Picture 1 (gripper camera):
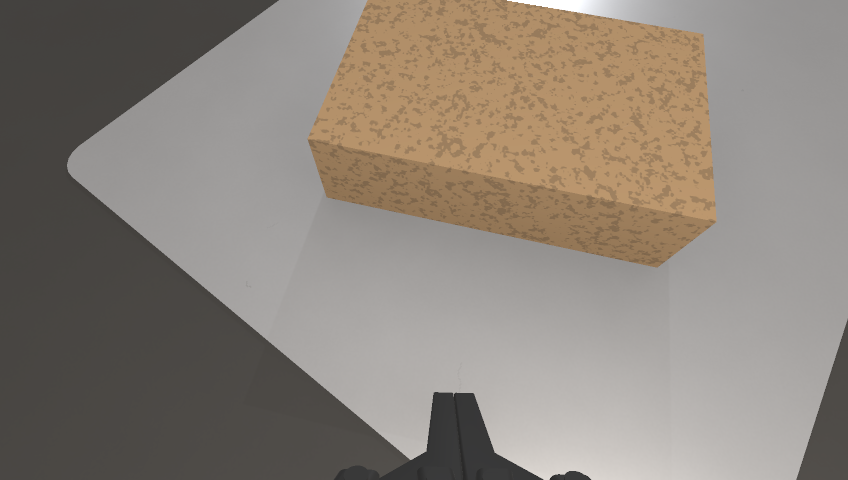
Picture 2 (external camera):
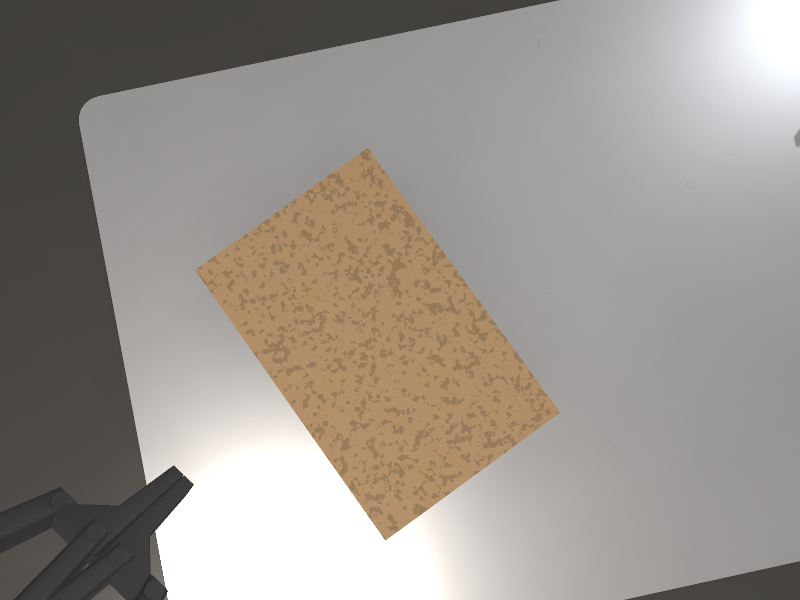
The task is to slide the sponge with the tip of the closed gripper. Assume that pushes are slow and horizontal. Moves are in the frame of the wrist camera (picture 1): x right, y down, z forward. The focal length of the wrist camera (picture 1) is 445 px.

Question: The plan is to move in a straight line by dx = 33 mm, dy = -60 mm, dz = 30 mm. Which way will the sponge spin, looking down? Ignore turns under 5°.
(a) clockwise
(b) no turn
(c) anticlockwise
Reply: c

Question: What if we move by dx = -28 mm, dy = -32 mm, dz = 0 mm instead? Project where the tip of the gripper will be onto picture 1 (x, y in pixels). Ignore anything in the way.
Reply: (343, 287)

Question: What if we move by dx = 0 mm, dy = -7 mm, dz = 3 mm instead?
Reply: (452, 383)

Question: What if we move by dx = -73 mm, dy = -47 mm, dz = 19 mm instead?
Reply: (206, 231)
